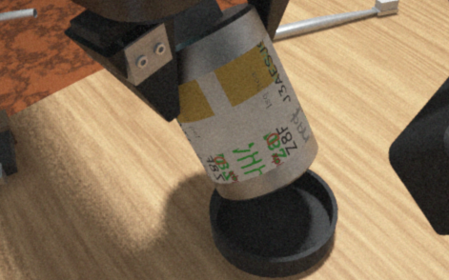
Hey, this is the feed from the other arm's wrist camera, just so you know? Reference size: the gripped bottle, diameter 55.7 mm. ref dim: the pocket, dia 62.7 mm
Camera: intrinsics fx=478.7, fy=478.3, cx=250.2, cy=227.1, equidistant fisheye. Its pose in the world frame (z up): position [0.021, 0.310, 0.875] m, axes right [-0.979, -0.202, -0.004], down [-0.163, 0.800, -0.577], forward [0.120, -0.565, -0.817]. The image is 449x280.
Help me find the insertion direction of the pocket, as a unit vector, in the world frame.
[0.00, 0.00, -1.00]
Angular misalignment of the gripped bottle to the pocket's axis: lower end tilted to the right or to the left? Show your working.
Lower end at (268, 168)
50 mm back along its center line: (223, 82)
If it were straight, that would be at (270, 90)
The difference has a component of 49.4 px to the left
At about 2.24 px/mm, that's 49.4 / 2.24 = 22.1 mm
Its rear end leans asin(22.1 / 50) = 26° that way, so its lower end points to the right
So: Right
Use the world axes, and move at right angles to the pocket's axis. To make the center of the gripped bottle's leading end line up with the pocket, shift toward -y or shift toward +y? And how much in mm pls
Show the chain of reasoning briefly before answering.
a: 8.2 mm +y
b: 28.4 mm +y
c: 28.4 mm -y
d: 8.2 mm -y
Move to the right ≈ 3.8 mm, along [-0.99, -0.14, 0.00]
Move further from the camera ≈ -8.8 mm, along [0.14, -0.99, 0.00]
y: 3.8 × -0.14 + -8.8 × -0.99 = 8.2 mm
So: a
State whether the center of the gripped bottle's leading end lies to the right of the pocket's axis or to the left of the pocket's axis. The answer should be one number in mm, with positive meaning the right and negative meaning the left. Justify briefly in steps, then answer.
Lower end at (268, 168), pocket at (273, 206)
Gap along the axis ≈ 19.8 mm
Pushed straight in, it lands at (267, 193)
Its miss has a component of 7.1 px to the left
Scale that way ≈ 1.89 px/mm
Offset = 7.1 / 1.89 = 3.8 mm
So: -3.8
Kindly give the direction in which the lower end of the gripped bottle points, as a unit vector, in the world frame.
[-0.48, 0.23, -0.85]
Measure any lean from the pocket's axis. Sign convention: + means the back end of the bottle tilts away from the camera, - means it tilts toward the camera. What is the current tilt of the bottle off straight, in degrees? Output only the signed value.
+19
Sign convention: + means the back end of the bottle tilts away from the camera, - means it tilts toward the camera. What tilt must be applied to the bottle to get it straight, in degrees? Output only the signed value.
-19
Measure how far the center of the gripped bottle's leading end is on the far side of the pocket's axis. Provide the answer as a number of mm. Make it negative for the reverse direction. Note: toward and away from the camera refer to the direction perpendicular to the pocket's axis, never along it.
8.8
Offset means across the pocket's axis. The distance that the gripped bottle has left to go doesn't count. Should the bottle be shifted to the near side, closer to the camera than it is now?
Yes
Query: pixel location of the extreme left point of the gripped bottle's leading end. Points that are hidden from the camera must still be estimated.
(222, 186)
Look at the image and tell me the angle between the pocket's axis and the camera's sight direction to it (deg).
38°
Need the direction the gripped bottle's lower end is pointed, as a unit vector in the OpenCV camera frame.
[0.42, 0.75, 0.50]
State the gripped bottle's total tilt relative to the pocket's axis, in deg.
32°
